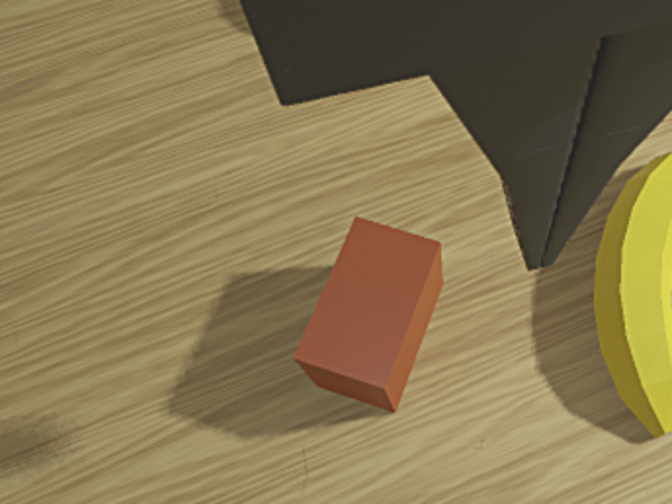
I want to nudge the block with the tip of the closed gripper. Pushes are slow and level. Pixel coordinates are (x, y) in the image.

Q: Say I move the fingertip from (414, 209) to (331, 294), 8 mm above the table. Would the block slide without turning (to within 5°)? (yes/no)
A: no
